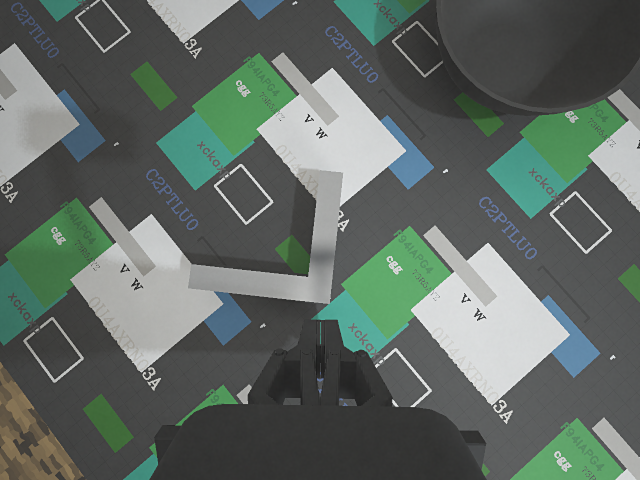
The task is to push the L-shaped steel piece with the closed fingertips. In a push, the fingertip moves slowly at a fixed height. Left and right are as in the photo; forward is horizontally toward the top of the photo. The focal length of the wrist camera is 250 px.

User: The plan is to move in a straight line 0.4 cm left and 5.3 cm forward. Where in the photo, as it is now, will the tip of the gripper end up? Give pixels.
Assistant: [314, 261]

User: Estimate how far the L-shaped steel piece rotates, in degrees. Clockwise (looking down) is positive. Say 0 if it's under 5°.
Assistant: -26

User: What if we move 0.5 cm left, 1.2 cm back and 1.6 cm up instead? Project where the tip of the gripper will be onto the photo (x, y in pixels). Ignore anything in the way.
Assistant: [313, 360]
